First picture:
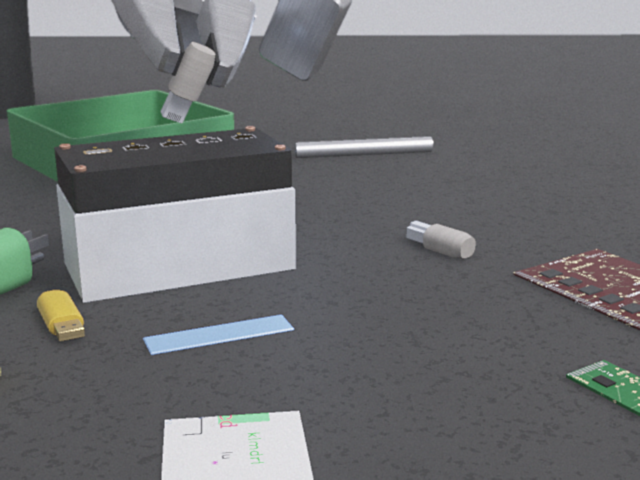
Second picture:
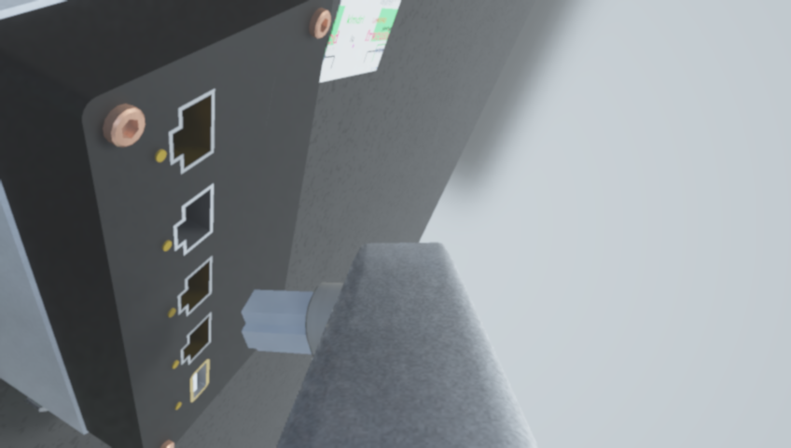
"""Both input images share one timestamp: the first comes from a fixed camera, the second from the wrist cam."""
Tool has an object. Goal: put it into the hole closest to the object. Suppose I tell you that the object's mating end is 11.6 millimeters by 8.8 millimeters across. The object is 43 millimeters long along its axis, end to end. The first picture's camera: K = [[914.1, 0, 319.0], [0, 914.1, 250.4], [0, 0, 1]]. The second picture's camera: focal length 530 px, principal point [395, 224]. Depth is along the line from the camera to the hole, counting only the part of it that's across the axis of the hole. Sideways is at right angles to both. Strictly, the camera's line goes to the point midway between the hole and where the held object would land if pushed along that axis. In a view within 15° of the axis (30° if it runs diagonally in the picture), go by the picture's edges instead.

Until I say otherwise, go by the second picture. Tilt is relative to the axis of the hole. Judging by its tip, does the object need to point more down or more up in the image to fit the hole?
up

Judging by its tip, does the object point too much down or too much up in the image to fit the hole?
down

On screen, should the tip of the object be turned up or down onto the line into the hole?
up

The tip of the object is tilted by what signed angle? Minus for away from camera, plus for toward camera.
-14°
